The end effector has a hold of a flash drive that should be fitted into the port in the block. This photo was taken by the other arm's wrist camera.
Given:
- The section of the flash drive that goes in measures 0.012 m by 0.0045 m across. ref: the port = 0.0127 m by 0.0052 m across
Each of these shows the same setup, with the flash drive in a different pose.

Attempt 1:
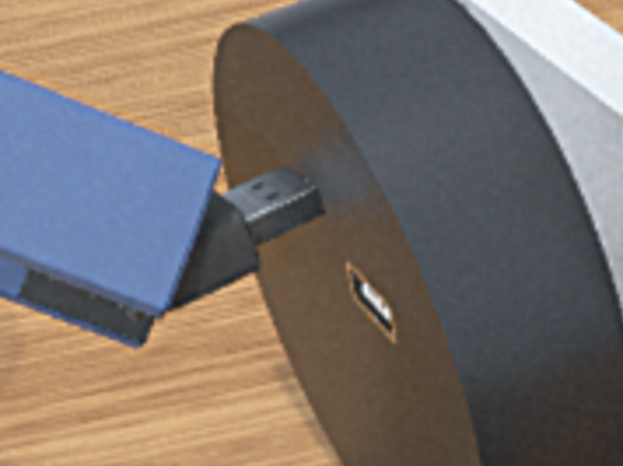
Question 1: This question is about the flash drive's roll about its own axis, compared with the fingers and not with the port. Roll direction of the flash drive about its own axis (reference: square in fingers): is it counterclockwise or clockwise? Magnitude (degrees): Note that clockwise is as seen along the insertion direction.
31° clockwise
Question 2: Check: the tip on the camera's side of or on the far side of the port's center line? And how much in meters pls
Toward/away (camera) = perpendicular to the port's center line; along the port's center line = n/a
0.0086 m to the far side
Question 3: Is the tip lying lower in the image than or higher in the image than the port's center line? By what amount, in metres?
0.0183 m higher
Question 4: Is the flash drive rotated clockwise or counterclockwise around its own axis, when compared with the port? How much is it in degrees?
10° counterclockwise

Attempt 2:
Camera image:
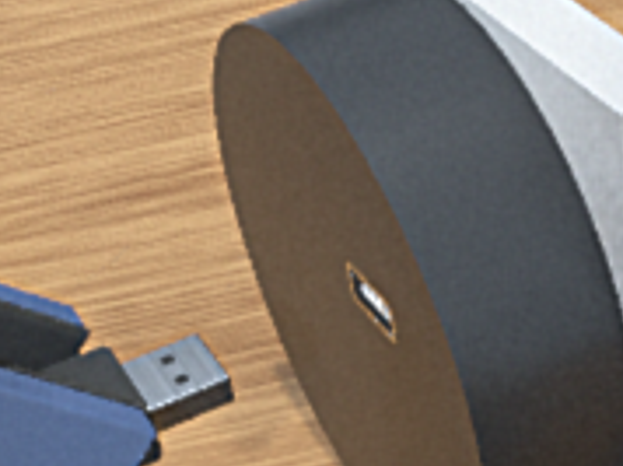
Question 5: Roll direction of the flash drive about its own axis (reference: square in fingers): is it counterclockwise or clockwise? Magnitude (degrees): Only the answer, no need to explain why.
0°
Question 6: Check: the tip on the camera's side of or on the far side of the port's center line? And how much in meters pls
0.0000 m
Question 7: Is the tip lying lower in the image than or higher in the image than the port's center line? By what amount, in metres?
0.0000 m
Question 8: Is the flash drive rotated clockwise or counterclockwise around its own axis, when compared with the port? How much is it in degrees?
0°

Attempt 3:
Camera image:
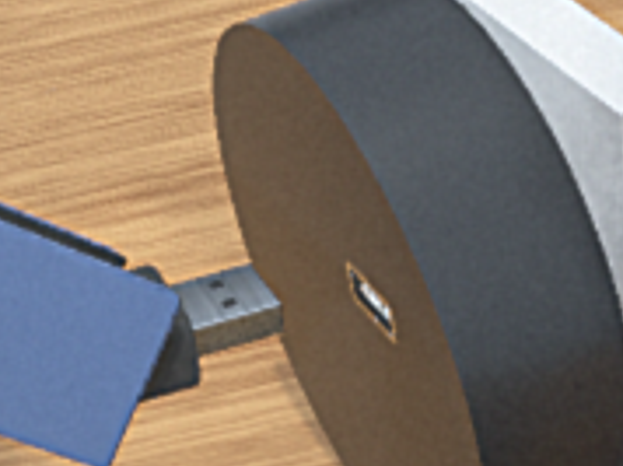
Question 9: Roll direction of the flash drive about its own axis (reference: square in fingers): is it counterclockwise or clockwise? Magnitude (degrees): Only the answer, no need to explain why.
15° clockwise
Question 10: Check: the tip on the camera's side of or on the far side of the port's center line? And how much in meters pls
0.0203 m to the camera's side
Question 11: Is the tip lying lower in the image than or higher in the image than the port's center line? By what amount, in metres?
0.0059 m higher
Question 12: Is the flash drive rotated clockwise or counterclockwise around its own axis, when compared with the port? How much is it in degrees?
4° counterclockwise

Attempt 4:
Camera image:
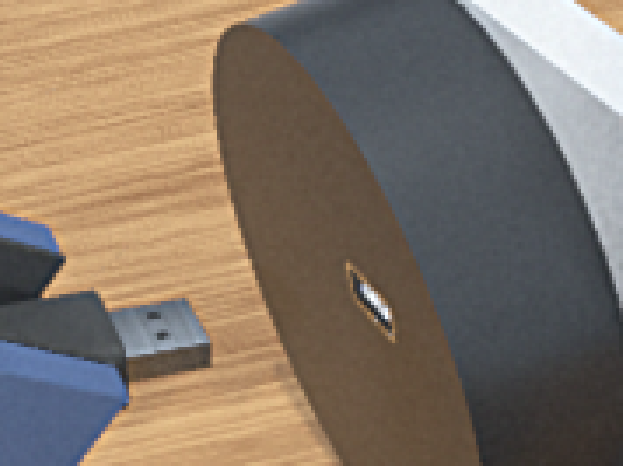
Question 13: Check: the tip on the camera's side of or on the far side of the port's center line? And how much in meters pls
0.0007 m to the far side
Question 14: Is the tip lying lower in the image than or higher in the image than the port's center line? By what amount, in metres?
0.0052 m higher
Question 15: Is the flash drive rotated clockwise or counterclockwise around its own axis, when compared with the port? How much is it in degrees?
1° counterclockwise

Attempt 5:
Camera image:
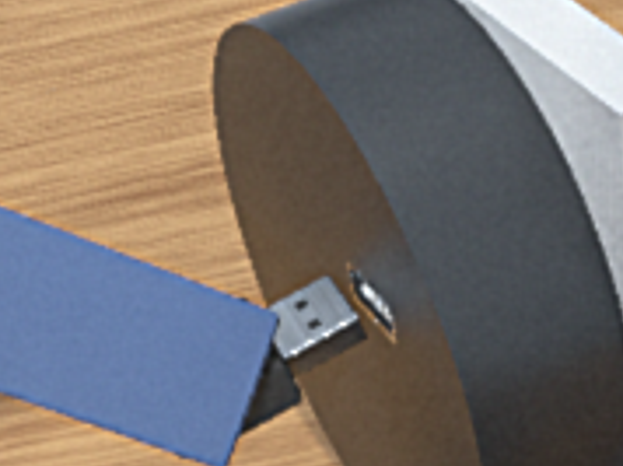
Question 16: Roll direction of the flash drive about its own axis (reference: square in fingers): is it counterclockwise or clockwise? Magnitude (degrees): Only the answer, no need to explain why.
29° clockwise
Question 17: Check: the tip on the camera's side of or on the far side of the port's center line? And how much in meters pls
0.0053 m to the far side
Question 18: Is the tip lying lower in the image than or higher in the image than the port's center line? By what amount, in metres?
0.0007 m higher
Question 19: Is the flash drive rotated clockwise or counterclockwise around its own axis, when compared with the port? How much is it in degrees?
0°

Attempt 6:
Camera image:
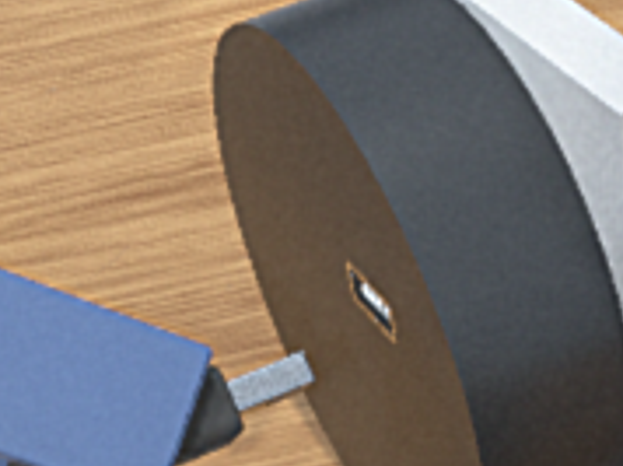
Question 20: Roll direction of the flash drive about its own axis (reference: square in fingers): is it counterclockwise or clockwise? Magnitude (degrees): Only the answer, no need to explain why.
2° counterclockwise
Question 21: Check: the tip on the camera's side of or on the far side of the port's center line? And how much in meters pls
0.0048 m to the far side
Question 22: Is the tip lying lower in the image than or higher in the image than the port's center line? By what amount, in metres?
0.0054 m lower
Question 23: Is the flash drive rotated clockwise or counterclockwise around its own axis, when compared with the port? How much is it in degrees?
43° counterclockwise

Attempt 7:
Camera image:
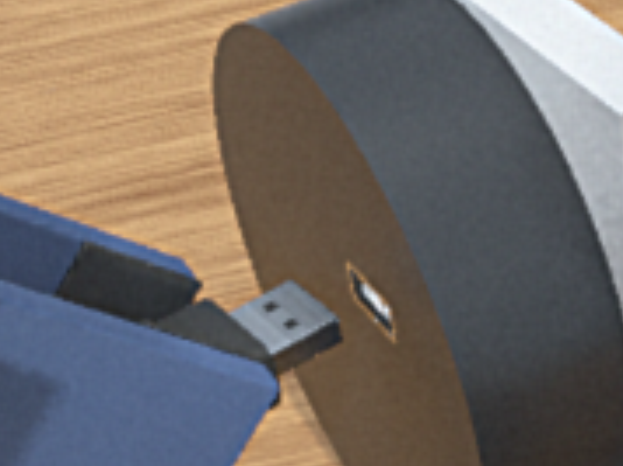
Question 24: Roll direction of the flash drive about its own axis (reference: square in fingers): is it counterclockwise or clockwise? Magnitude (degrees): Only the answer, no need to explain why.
0°
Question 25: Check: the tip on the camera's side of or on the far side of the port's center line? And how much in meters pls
0.0013 m to the camera's side
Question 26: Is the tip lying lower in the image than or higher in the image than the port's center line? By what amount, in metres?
0.0018 m higher
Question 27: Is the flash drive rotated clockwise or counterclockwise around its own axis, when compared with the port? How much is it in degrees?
2° clockwise

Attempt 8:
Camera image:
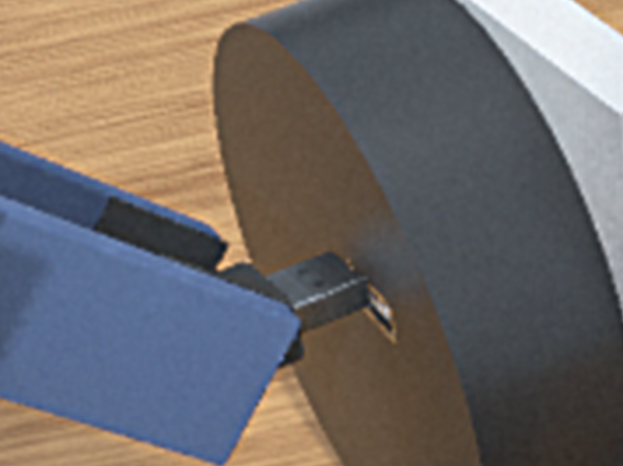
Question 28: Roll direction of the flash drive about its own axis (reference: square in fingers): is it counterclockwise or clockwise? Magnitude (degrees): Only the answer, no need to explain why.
4° counterclockwise
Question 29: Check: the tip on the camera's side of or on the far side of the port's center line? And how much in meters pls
0.0005 m to the camera's side
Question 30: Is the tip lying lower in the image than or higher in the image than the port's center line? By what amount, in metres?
0.0042 m higher
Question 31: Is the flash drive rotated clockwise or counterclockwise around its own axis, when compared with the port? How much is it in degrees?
9° counterclockwise
